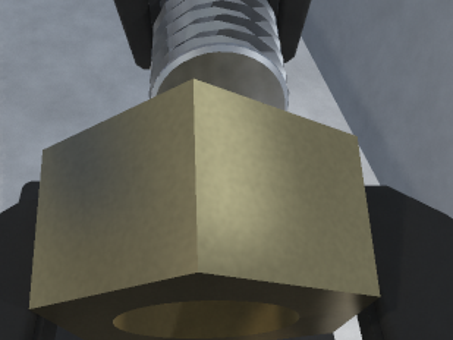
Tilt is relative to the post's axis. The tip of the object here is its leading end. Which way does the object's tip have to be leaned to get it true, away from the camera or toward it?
Away
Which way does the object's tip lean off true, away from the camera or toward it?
Toward
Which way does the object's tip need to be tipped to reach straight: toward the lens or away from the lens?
Away from the lens, by 13.7°.
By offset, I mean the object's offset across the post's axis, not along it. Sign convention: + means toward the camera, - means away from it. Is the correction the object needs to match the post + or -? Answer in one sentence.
The correction is -.
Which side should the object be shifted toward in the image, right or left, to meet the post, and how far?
Right, 3.1 mm
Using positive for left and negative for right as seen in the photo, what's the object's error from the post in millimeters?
+3.1 mm
